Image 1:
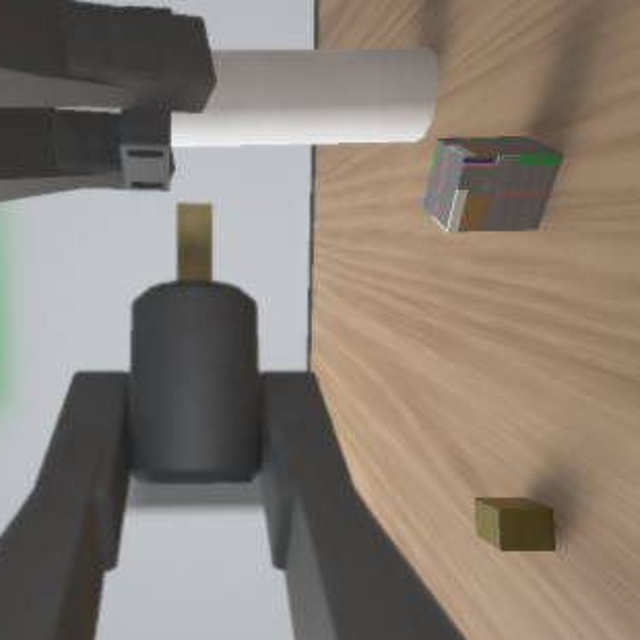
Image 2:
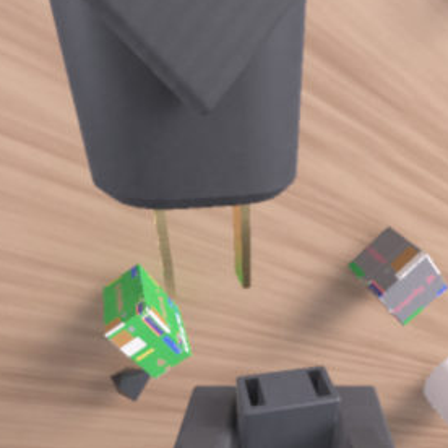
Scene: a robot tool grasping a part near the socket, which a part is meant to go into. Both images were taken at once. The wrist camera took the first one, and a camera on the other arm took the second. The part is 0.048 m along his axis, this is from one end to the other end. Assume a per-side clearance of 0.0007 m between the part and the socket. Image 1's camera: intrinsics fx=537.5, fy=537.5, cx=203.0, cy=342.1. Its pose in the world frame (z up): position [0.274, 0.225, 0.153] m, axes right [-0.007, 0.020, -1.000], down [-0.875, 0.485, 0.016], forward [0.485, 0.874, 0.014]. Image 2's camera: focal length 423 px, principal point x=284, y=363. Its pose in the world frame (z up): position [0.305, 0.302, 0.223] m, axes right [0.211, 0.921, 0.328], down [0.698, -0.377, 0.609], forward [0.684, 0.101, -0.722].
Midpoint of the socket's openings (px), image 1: x=146, y=170
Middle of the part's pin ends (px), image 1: x=194, y=219
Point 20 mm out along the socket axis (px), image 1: x=144, y=255
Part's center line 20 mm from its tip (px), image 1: x=194, y=321
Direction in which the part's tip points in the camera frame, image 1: [-0.01, -0.97, 0.24]
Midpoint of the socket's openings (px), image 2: x=287, y=387
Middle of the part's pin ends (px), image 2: x=207, y=285
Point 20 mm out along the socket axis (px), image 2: x=292, y=296
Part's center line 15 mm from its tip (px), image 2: x=200, y=198
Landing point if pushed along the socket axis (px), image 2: x=214, y=363
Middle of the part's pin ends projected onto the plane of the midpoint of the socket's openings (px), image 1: x=194, y=136
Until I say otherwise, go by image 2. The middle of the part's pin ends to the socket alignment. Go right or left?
Right
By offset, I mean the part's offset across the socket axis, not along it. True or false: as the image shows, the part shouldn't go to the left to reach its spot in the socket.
True
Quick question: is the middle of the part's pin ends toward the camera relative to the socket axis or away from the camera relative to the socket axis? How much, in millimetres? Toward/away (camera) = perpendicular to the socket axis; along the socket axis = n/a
7 mm away
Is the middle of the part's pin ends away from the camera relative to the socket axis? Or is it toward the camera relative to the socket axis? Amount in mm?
7 mm away
